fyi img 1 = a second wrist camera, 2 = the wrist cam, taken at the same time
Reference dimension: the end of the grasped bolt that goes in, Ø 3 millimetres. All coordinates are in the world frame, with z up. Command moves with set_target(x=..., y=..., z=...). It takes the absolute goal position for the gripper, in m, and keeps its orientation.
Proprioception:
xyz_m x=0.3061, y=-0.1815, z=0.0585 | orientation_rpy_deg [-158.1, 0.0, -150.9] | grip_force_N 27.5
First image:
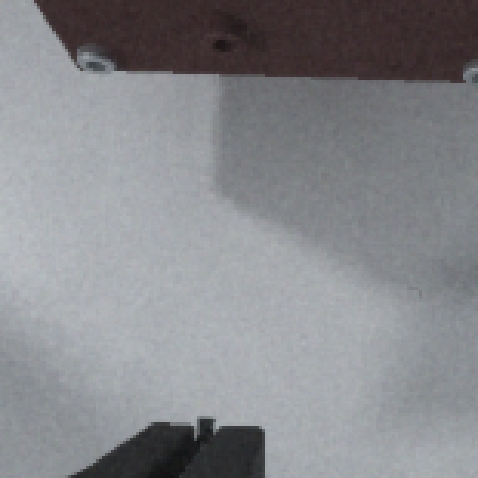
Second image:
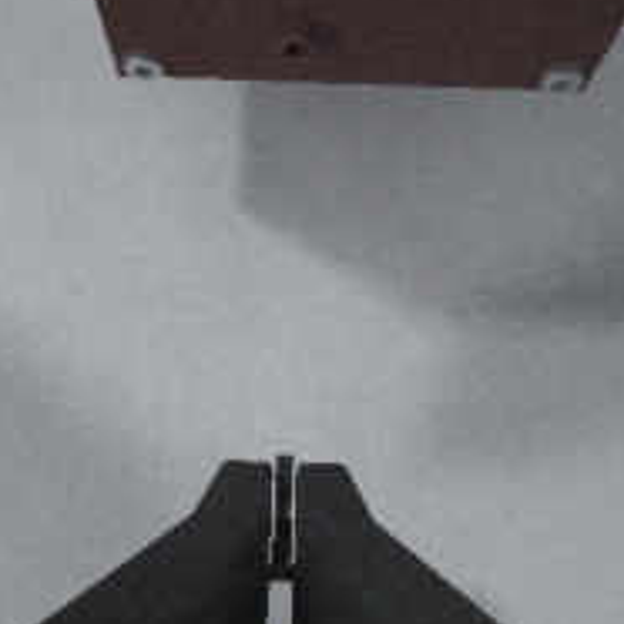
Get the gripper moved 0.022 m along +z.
set_target(x=0.3061, y=-0.1815, z=0.0805)
